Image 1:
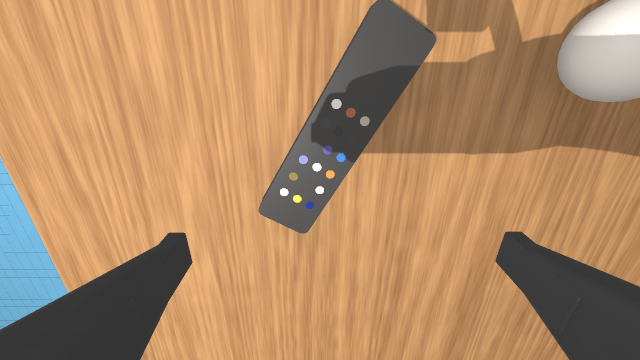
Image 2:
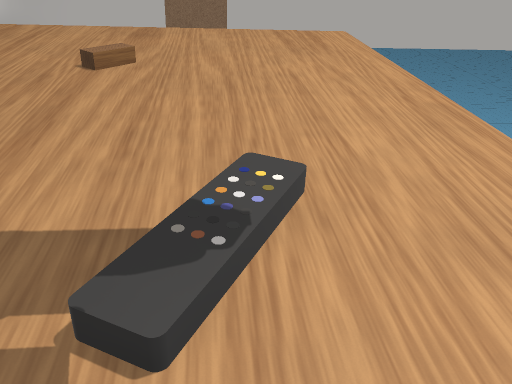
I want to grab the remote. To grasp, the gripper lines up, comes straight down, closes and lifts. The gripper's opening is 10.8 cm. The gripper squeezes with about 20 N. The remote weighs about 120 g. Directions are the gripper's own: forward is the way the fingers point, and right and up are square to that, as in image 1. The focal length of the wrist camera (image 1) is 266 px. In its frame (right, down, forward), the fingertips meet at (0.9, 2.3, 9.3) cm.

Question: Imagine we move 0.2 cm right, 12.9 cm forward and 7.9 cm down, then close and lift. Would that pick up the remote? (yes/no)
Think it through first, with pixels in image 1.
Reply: Open fingertips: (270, 228) and (389, 227)
Their height above the table: 0.7 cm
Way in: clear.
The fingers overlap it by 1.1 cm from their tips.
They only catch its edge, so the first finger pushes it aside.
Answer: no

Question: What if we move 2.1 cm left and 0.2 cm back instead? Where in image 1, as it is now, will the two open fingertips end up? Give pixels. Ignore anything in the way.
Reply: (126, 252) and (443, 250)

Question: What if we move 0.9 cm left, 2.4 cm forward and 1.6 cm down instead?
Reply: (199, 242) and (437, 241)

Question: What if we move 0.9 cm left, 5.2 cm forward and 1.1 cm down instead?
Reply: (219, 203) and (418, 202)

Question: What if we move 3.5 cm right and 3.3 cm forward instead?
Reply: (297, 201) and (529, 201)
